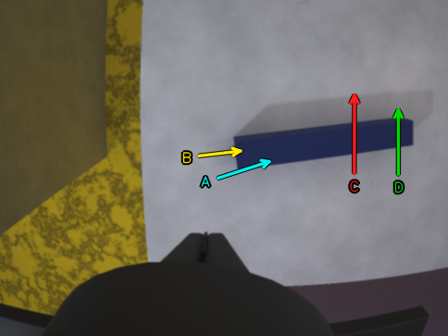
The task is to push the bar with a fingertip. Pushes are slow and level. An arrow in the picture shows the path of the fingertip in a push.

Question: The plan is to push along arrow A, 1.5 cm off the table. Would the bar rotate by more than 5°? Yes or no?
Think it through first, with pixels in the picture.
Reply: The push goes from [218, 178] to [269, 161].
In the picture, it goes mostly right.
The center of mass is at [327, 141].
The push's line passes through the center of mass.
Pushing right, through the center of mass, slides it with almost no turn.
Answer: No
